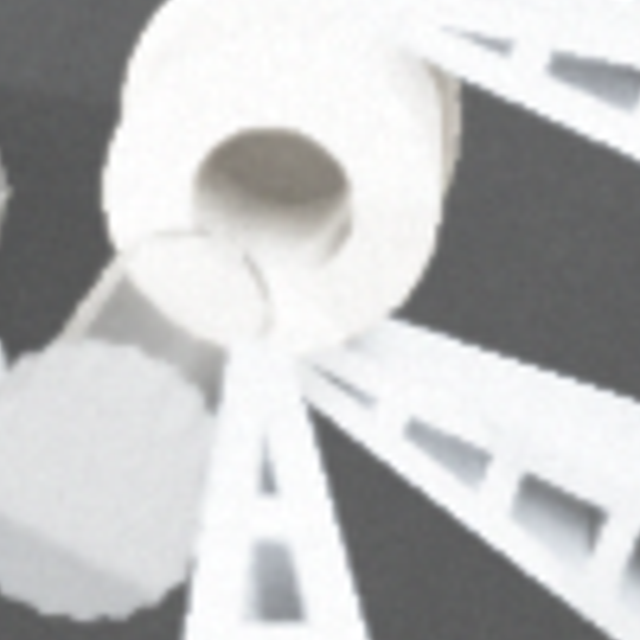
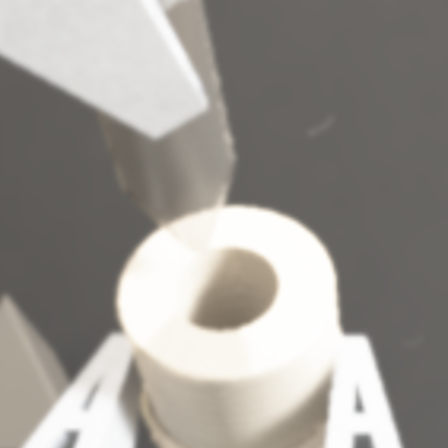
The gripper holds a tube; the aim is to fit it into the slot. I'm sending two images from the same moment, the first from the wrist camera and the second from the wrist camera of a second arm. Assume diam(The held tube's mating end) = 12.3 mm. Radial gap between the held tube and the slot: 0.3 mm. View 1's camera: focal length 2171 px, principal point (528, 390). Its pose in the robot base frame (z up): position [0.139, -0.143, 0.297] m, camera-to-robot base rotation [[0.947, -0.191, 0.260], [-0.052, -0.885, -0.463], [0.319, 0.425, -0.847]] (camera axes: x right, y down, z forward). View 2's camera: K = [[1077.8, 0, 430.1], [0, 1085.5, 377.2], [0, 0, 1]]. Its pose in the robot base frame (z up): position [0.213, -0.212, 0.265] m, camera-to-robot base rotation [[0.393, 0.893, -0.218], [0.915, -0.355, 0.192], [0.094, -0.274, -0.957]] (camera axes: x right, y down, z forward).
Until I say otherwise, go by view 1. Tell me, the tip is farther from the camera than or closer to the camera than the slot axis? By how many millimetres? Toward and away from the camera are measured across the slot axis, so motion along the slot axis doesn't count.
farther, 2.8 mm
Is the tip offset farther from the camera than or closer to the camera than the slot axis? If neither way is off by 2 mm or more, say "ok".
farther
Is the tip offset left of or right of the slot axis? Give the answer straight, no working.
left
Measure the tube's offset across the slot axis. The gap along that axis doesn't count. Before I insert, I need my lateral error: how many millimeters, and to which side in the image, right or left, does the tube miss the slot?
2.7 mm, left
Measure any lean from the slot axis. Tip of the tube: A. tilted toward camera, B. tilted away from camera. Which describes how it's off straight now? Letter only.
A
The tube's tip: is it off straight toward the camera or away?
Toward, by 2°.
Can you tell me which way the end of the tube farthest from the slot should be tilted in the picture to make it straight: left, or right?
Right
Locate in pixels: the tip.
(221, 251)
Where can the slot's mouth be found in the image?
(271, 204)
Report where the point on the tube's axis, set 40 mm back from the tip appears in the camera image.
(76, 500)
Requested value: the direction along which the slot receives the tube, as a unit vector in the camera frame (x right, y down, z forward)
[-0.02, -0.42, 0.91]
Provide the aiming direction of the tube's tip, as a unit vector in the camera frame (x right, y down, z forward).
[0.08, -0.42, 0.90]
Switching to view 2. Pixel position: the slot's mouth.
(226, 287)
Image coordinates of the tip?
(196, 243)
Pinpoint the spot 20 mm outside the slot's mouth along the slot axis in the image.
(198, 167)
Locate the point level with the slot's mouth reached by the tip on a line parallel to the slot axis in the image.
(203, 270)
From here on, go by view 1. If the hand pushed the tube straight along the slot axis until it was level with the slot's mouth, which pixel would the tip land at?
(228, 228)
